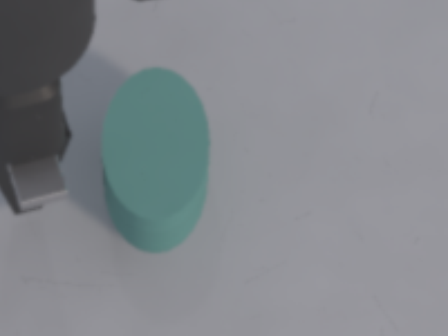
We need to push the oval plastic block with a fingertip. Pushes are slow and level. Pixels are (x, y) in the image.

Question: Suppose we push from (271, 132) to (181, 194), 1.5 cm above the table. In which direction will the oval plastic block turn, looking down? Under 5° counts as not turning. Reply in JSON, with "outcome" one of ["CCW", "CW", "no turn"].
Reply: {"outcome": "CW"}
